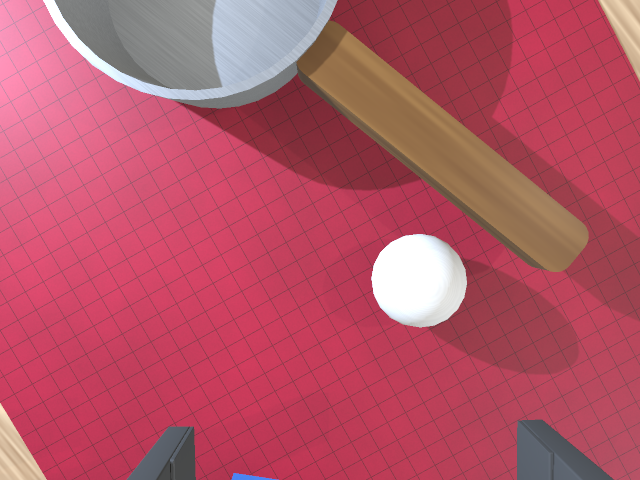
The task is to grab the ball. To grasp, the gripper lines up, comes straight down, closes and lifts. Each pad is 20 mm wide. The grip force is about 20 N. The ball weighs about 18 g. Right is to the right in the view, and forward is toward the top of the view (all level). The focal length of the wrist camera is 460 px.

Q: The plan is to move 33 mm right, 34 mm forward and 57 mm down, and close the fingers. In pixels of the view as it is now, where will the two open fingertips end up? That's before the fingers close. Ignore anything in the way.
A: [311, 307] and [539, 303]

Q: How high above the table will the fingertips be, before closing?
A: 22 mm

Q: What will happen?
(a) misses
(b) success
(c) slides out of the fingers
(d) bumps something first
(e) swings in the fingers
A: b

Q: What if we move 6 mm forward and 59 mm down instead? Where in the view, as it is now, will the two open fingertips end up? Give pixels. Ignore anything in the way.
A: [232, 372] and [456, 368]

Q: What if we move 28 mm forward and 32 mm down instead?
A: [218, 337] and [480, 332]

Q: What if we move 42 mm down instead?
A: [224, 402] and [469, 398]

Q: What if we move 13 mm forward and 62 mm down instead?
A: [233, 353] and [454, 349]
